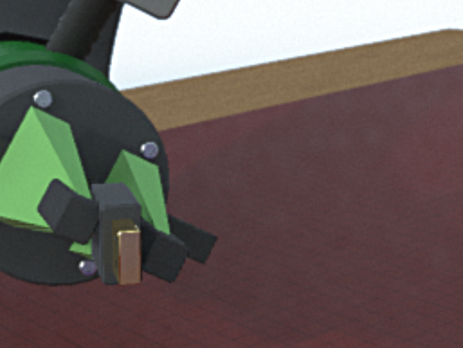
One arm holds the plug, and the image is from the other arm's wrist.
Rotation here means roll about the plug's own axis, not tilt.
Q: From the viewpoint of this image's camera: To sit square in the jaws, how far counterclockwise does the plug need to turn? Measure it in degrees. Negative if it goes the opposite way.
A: -29
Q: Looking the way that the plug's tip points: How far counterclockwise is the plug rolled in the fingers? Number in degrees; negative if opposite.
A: -29
